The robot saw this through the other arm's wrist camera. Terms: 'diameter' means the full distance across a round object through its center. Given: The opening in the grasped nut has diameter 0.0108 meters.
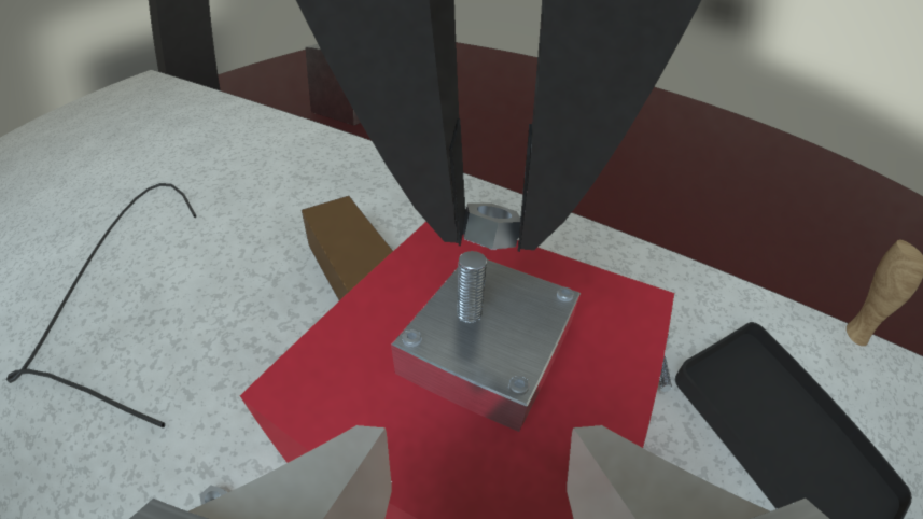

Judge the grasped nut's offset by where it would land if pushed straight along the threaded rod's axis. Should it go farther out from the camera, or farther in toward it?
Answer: Farther out from the camera, 5.8 mm.
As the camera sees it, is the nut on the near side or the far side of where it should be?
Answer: the near side
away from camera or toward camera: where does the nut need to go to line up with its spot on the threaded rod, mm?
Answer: away from camera, 5.8 mm
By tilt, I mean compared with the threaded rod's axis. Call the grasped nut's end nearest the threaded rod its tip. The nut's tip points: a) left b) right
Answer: a
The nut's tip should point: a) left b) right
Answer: b
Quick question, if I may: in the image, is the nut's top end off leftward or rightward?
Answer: It is off 7° rightward.
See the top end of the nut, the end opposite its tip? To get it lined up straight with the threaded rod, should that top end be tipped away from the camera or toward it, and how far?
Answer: Toward the camera, 16 degrees.
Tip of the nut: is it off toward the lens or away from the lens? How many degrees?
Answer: Toward the lens, 16°
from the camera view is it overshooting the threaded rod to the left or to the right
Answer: to the right
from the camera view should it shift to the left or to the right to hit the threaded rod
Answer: to the left
